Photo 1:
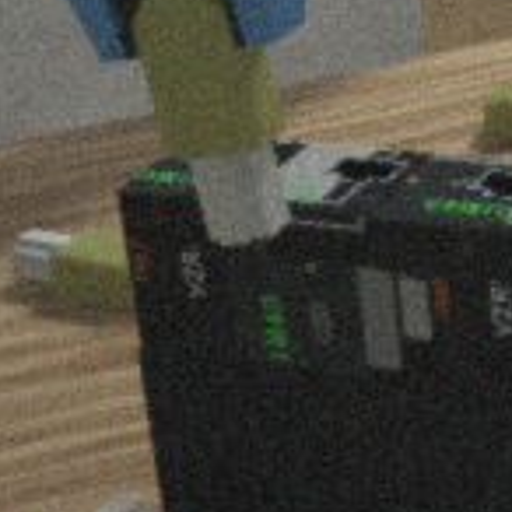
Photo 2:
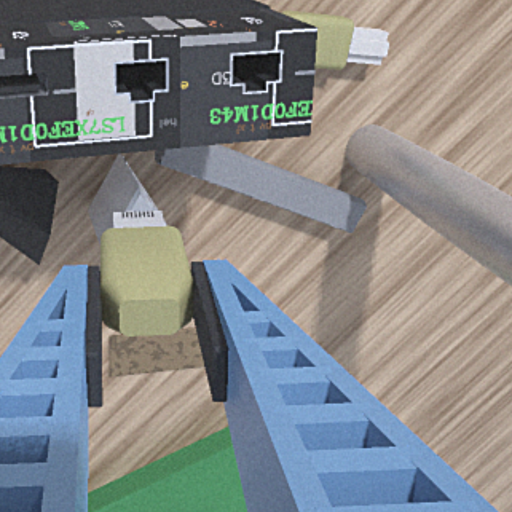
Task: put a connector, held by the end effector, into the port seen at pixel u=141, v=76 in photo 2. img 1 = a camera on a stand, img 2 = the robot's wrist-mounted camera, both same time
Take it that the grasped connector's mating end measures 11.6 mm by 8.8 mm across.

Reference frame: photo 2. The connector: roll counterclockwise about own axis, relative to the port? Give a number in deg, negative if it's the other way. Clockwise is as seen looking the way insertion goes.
0

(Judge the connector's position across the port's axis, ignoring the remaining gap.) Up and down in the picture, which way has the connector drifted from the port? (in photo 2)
Down

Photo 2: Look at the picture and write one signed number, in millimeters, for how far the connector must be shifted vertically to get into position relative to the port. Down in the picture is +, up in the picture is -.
-35.3 mm

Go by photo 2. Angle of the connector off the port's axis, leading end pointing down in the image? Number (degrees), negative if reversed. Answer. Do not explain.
+1

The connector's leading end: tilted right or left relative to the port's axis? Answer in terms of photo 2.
right

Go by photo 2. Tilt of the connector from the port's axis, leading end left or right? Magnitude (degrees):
right, 9°
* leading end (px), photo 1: (251, 231)
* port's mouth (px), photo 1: (365, 168)
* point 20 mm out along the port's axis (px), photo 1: (352, 59)
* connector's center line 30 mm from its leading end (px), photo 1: (203, 53)
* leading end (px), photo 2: (137, 223)
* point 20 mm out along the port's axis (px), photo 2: (162, 100)
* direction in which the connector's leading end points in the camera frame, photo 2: [-0.03, -0.32, 0.95]
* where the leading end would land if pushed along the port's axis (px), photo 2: (134, 216)
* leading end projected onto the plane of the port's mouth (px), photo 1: (254, 253)
